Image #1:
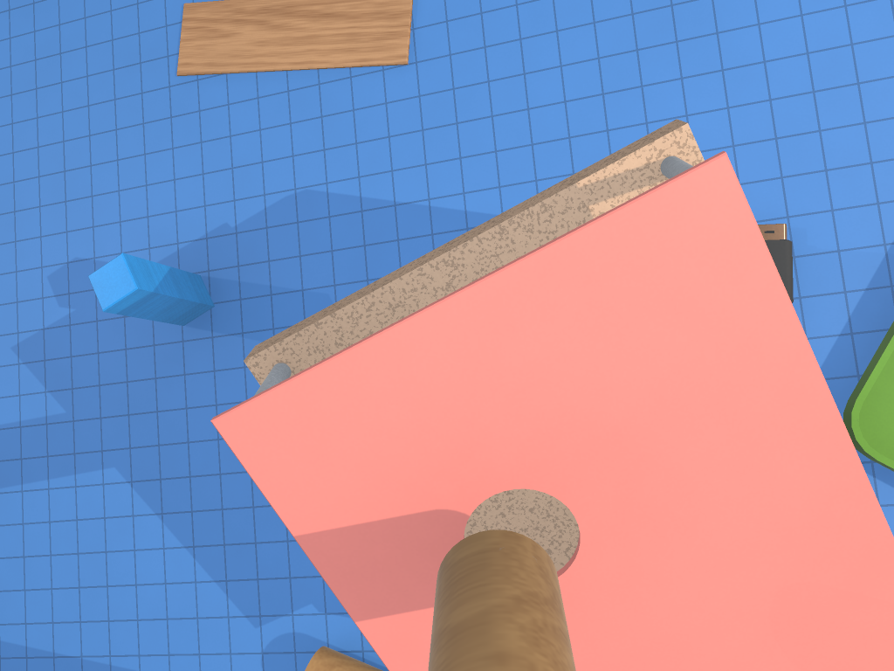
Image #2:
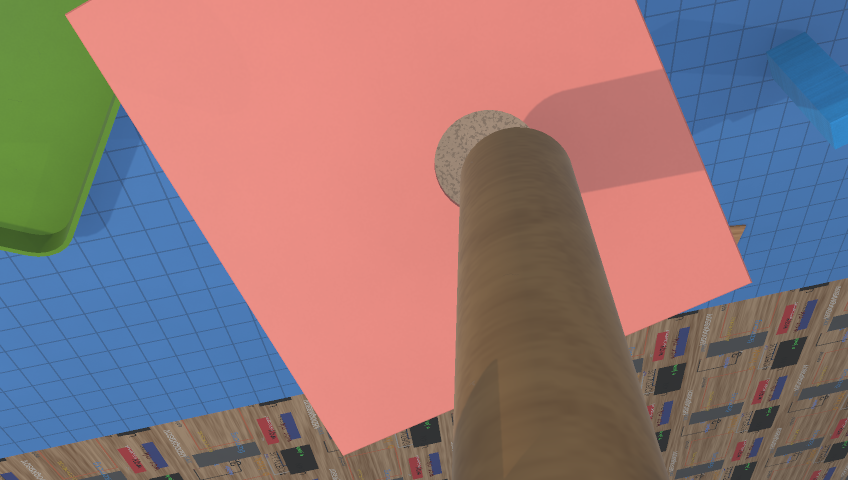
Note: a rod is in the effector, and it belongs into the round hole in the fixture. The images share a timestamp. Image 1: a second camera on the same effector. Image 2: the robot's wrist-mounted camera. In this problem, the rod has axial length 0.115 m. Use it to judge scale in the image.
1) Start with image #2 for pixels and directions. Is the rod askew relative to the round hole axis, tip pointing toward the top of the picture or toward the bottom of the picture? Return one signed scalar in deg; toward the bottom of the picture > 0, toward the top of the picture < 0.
-7
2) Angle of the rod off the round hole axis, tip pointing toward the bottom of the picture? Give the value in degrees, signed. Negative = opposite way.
-7
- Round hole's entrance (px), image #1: (521, 539)
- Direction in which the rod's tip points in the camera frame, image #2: [0.05, -0.45, 0.89]
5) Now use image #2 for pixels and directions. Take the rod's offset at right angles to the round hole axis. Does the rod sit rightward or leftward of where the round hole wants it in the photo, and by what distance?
Rightward, 6 mm
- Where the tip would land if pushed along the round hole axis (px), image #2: (511, 163)
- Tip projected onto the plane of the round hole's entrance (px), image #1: (496, 540)
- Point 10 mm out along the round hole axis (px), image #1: (523, 566)
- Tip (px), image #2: (516, 181)
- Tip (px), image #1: (497, 585)
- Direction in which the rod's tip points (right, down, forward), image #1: [0.04, -0.22, 0.97]
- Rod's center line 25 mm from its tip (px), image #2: (523, 228)
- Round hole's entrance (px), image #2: (488, 163)
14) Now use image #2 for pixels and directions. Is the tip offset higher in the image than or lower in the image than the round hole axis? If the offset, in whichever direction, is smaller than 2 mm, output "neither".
neither
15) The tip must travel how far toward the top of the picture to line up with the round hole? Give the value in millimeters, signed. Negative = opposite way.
0
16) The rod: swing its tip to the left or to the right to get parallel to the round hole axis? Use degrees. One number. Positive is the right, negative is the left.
-1
